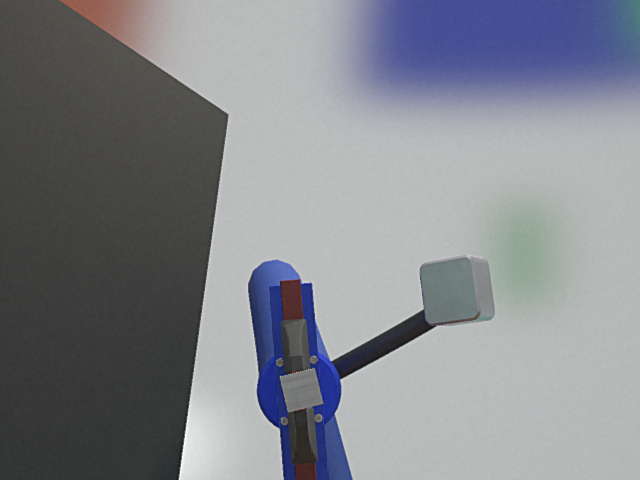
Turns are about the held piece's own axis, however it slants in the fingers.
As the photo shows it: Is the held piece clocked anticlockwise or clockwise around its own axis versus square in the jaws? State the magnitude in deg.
anticlockwise, 9°
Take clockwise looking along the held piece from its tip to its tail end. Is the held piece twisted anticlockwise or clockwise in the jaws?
anticlockwise
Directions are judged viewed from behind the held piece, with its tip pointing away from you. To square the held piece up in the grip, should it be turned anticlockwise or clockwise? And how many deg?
anticlockwise, 9°
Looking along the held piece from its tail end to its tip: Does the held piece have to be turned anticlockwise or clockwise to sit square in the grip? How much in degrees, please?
anticlockwise, 9°
